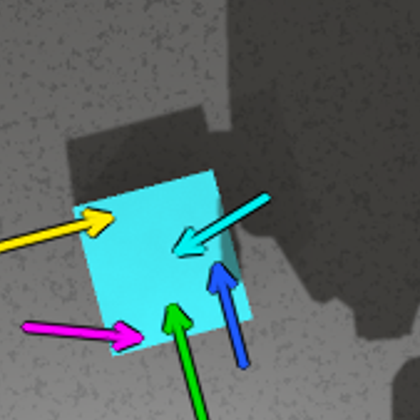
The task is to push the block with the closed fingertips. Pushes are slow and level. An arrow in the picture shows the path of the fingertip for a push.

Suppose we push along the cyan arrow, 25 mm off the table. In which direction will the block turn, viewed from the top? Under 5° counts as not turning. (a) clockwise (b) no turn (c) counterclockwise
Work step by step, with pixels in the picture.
The push goes from [265, 197] to [179, 250].
In the picture, it goes mostly left.
The center of mass is at [160, 261].
The push's line passes through the center of mass.
Pushing left, through the center of mass, slides it with almost no turn.
Answer: b
